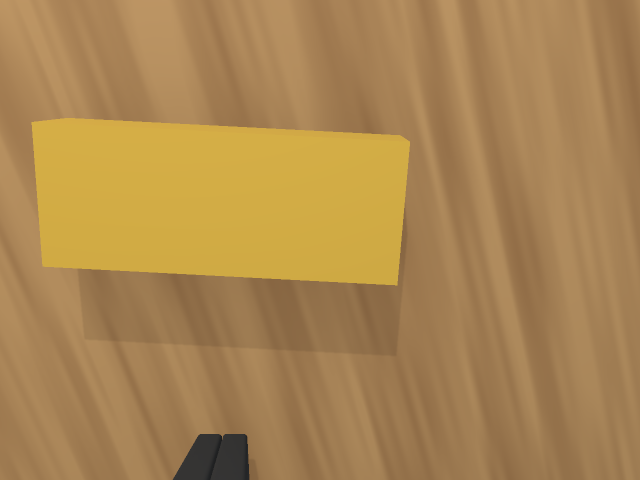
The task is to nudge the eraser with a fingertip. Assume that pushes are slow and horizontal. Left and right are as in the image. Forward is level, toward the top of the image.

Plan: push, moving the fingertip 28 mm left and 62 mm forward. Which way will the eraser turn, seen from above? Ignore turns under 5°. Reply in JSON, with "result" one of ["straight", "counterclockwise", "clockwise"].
{"result": "clockwise"}

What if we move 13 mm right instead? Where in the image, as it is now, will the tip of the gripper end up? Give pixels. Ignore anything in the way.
(291, 469)
